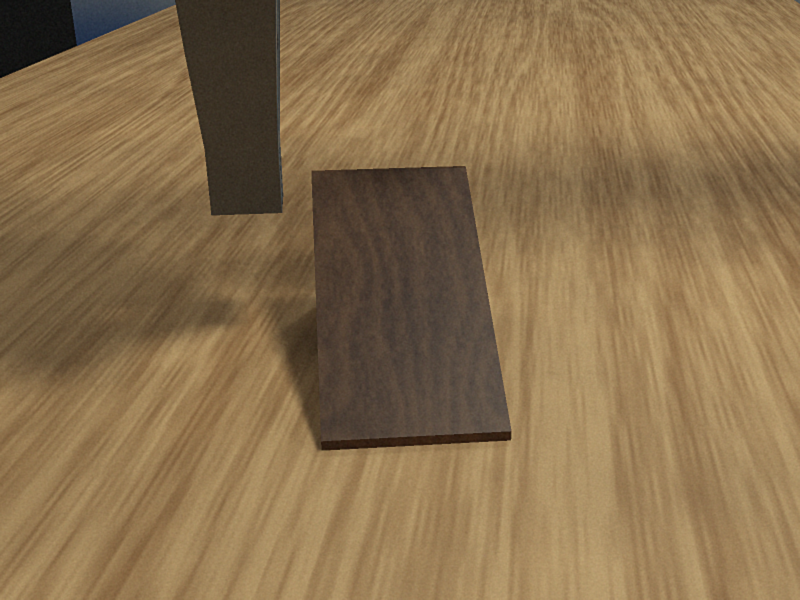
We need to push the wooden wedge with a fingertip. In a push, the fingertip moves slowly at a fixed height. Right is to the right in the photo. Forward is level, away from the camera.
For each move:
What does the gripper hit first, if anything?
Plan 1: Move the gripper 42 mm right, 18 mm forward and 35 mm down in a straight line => The wooden wedge
